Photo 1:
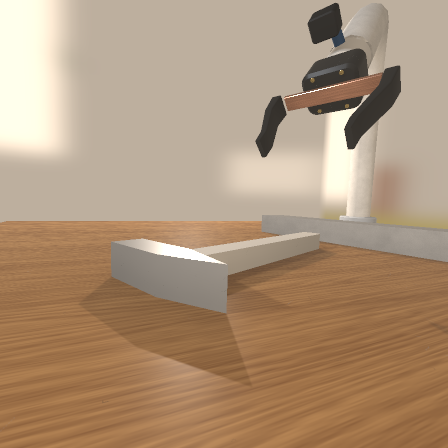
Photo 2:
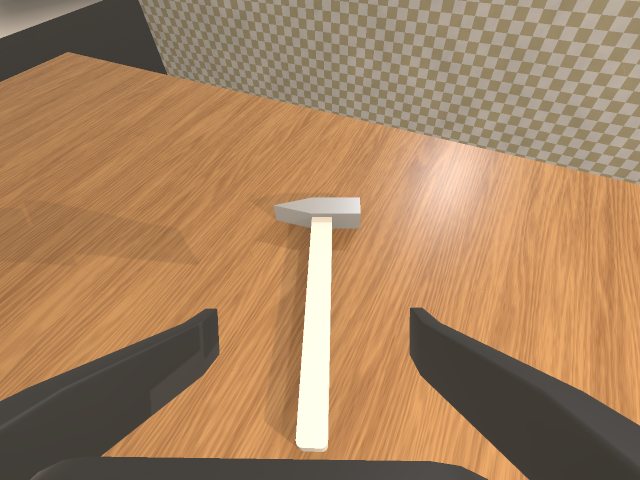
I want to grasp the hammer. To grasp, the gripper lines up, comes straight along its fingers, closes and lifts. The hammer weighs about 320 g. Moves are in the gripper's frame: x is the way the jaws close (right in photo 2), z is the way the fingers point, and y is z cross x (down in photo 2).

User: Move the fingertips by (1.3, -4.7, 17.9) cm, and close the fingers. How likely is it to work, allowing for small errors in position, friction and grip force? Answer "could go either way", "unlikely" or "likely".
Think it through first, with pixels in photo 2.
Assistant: Open fingertips: (290, 218) and (380, 217)
Their height above the table: 1.8 cm
Way in: clear.
The fingers overlap it by 1.0 cm from their tips.
Width at the pads: 5.2 cm
Once gripped, the pads press on it about 5° from head-on.
Weight: about 320 g
Center of mass: (324, 223)
The pads can hold that.
Answer: likely

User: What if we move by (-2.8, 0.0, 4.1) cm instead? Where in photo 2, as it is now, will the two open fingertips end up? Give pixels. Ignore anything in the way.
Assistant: (195, 306) and (345, 305)

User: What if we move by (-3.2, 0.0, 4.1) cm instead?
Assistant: (189, 306) and (339, 305)

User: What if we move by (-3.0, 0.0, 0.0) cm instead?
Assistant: (157, 332) and (345, 331)

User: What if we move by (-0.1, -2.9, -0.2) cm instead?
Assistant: (211, 272) and (408, 270)
